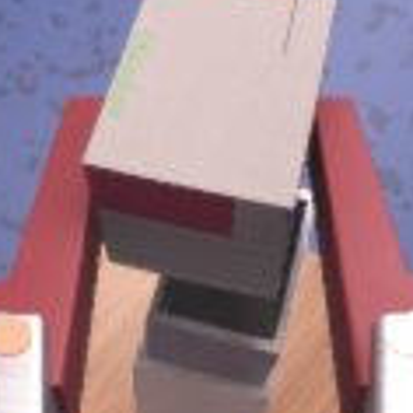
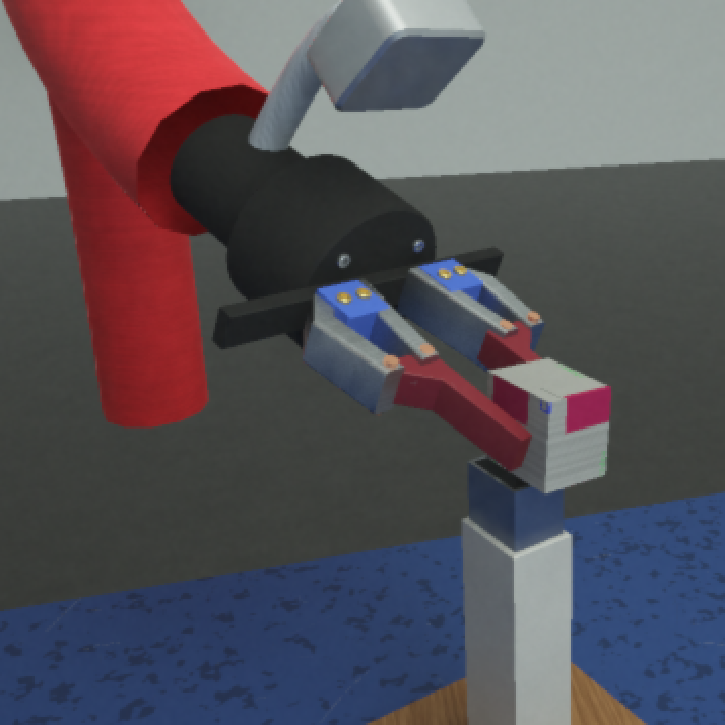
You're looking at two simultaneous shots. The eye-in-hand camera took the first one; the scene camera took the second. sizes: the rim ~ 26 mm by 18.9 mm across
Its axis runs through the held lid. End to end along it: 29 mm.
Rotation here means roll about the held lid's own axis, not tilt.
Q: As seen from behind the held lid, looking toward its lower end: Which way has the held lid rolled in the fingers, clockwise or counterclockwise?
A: clockwise
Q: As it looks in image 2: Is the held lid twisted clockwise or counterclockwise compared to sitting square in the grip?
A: clockwise
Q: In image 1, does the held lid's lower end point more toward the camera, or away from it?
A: away
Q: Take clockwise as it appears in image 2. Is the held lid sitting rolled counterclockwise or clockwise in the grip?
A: clockwise
